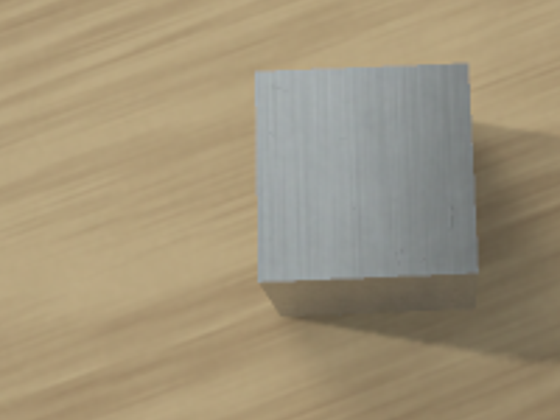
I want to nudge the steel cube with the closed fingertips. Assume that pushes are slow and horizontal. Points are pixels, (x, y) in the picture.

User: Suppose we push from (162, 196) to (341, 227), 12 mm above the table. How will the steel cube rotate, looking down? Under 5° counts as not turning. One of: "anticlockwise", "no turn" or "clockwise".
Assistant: anticlockwise
